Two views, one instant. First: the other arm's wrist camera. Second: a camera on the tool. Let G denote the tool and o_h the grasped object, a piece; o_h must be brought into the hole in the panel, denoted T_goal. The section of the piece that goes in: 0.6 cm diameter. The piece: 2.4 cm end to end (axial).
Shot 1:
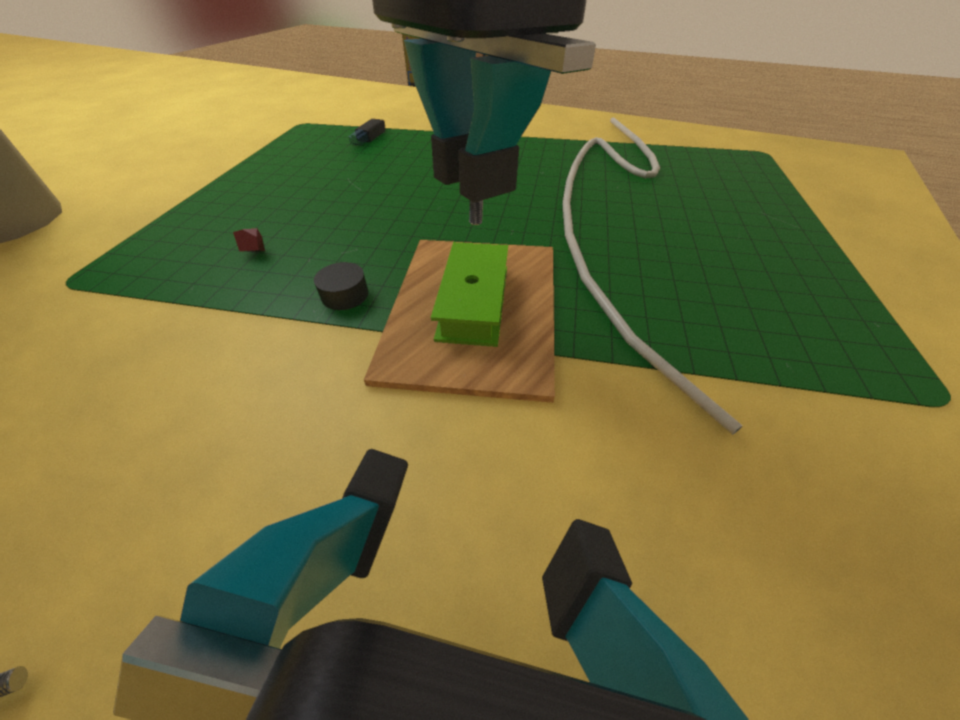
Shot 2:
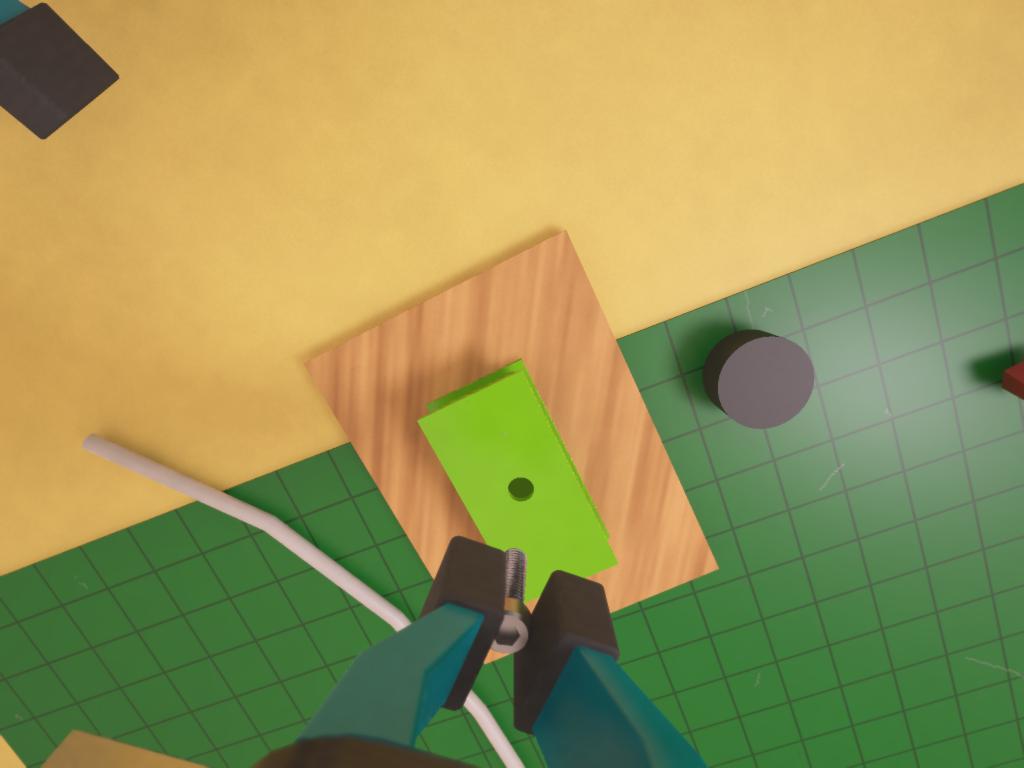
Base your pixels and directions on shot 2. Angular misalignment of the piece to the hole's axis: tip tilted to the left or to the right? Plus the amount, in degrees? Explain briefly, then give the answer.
Tip at (514, 559)
20 mm back along its center line: (507, 618)
If it were straight, that would be at (513, 619)
The difference has a component of 6.1 px to the left
At about 5.3 px/mm, that's 6.1 / 5.3 = 1.2 mm
Its back end leans asin(1.2 / 20) = 3° that way, so its tip points to the right
=> right, 3°

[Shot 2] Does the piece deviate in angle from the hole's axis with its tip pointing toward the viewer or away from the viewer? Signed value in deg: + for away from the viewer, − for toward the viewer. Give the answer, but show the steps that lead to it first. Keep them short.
If it were straight, the piece would be seen about 33° from end-on
It's seen about 32° from end-on
Its back end leans 33 - 32 = 1° toward the viewer, so its tip points away from the viewer
=> +1

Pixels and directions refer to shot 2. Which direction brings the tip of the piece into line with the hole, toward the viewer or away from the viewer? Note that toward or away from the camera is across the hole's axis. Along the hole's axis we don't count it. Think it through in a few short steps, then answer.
Shot 2: tip at (514, 559), hole at (520, 489)
Shot 1: tip at (475, 221), hole at (471, 279)
Let g be the gap along the axis, d the offset away from shot 2's camera, and s the offset to the right in shot 2
s ≈ -1.7 mm
In shot 2 it looks 15.3 mm out along the axis: 0.44 g + 0.9 d + 0.01 s = 15.3
In shot 1 it looks 25.5 mm out along the axis: 0.81 g + 0.49 d + 0.34 s = 25.5
Solving: g = 31.1 mm, d = 1.8 mm
=> toward

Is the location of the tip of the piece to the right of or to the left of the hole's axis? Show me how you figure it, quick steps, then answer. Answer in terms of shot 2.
Tip at (514, 559), hole at (520, 489)
Gap along the axis ≈ 31.2 mm
Pushed straight in, it lands at (514, 495)
Its miss has a component of 6.0 px to the left
Scale that way ≈ 3.55 px/mm
Offset = 6.0 / 3.55 = 1.7 mm
=> left
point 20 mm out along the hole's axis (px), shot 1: (470, 244)
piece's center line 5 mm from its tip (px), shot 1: (476, 211)
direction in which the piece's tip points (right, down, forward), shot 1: [-0.03, 0.64, 0.77]
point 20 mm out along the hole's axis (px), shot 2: (521, 525)
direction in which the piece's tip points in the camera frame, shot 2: [0.07, -0.24, 0.97]
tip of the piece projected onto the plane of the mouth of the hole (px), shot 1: (476, 278)

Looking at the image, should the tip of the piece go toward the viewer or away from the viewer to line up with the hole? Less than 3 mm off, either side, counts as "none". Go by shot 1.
none

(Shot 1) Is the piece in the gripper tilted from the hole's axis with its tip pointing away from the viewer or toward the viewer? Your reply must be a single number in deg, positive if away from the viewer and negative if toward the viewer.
+2
